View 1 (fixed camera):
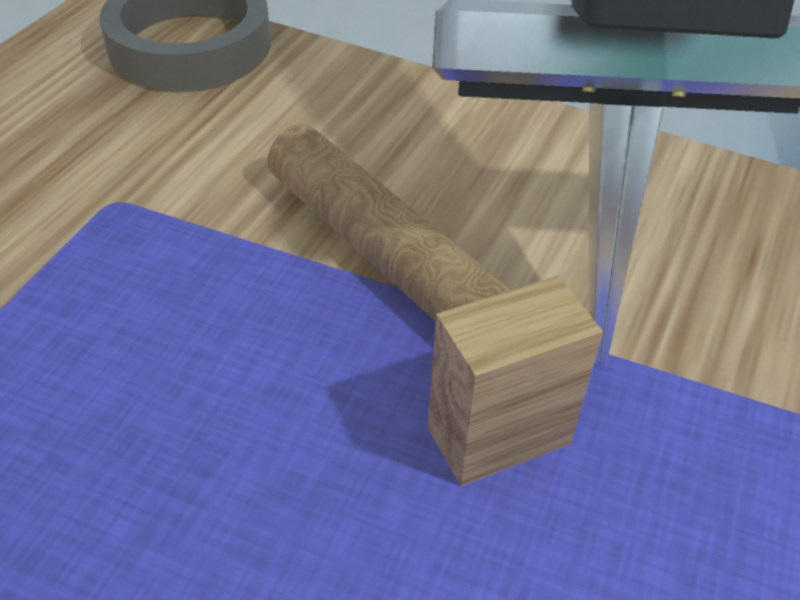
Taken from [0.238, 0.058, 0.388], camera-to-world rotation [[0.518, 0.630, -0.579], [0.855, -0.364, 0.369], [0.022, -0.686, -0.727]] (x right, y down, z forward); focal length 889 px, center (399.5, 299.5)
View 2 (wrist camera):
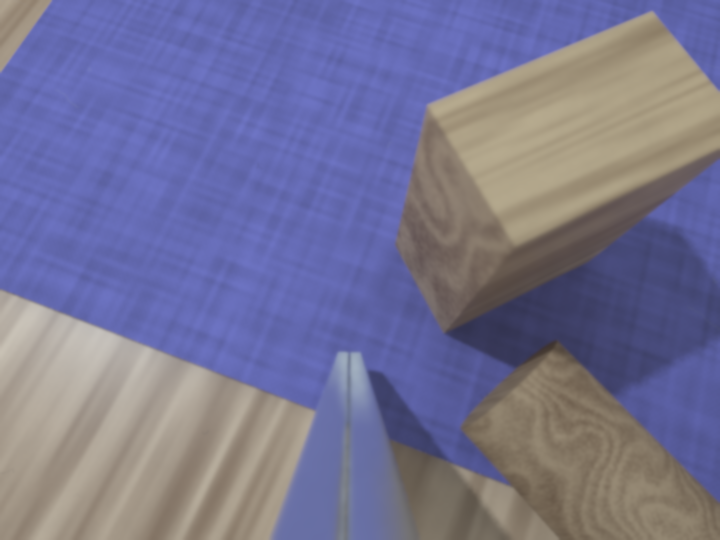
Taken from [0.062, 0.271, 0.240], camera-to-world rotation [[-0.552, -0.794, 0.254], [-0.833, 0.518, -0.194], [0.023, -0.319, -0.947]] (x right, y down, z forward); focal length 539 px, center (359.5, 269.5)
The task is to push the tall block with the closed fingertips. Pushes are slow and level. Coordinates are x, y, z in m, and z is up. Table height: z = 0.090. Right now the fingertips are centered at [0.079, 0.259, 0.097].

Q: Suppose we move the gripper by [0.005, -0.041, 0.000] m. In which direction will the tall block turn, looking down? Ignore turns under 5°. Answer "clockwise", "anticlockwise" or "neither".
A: neither
